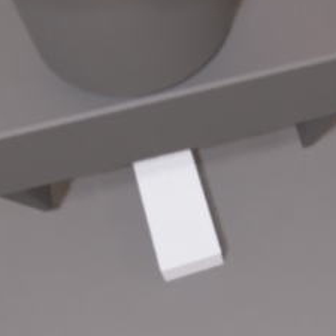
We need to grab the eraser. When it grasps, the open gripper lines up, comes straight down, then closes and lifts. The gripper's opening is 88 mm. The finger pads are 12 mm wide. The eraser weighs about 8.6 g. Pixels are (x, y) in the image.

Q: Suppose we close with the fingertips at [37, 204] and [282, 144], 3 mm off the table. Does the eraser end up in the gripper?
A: Yes.
